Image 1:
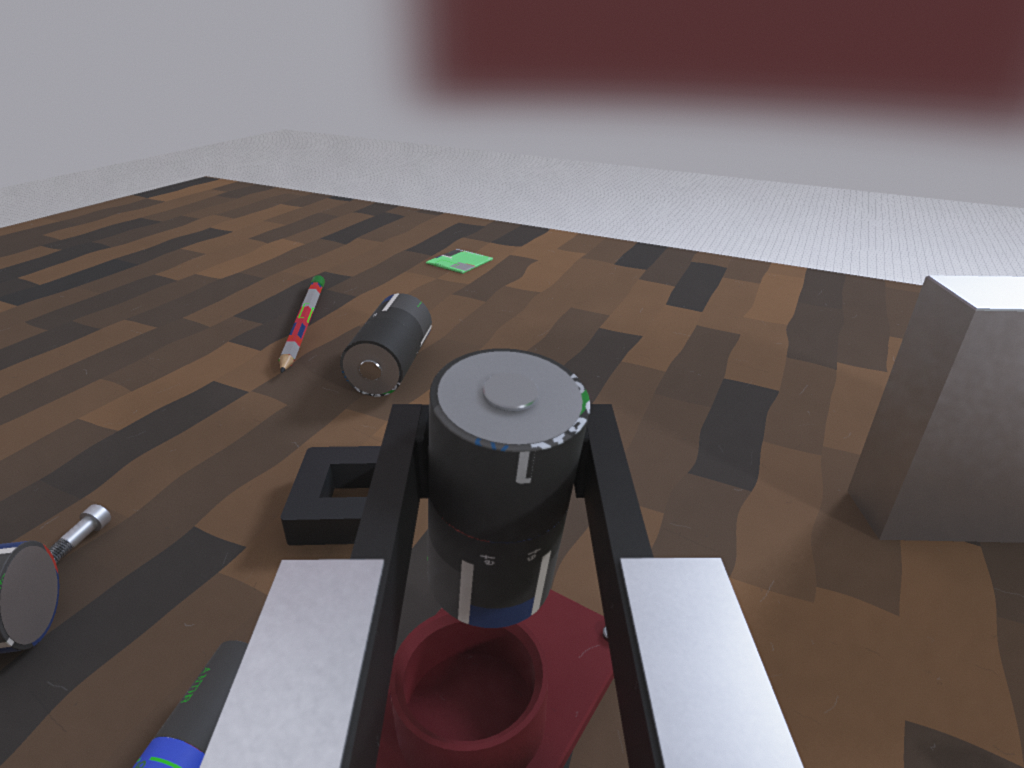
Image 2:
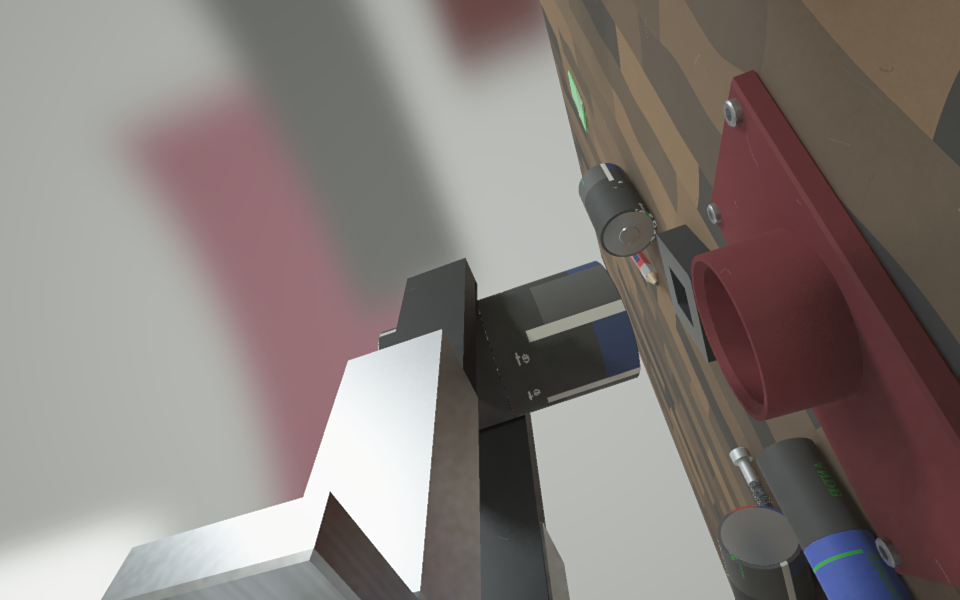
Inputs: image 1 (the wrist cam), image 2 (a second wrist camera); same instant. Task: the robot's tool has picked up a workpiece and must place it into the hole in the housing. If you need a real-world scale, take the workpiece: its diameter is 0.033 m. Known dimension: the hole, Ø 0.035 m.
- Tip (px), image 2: (615, 318)
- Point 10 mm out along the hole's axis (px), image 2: (684, 349)
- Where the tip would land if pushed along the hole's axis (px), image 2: (700, 291)
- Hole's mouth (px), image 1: (469, 671)
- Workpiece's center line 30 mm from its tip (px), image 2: (509, 353)

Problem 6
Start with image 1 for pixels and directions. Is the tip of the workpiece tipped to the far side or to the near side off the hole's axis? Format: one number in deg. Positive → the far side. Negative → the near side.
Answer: 8

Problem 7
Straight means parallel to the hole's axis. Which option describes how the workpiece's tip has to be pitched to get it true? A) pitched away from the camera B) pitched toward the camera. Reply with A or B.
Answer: B

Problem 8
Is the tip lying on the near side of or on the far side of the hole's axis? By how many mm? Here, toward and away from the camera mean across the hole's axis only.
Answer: Far side, 13.1 mm

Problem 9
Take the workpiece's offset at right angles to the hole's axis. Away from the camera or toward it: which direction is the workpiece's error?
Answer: Away from the camera.
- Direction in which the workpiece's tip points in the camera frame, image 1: [-0.09, 0.78, 0.62]
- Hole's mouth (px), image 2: (725, 336)
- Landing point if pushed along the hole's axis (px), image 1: (490, 628)
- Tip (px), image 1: (490, 571)

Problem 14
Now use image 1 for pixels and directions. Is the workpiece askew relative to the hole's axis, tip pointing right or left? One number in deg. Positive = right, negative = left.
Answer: -4

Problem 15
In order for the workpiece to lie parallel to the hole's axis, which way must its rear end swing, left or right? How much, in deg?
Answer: Left, 4 deg

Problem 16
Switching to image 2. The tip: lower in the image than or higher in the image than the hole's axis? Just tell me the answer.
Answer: Higher

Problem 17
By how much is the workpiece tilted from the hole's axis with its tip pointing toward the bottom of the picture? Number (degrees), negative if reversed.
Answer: -1

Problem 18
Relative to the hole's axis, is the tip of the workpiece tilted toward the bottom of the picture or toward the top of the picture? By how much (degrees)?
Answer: Up, 1 deg
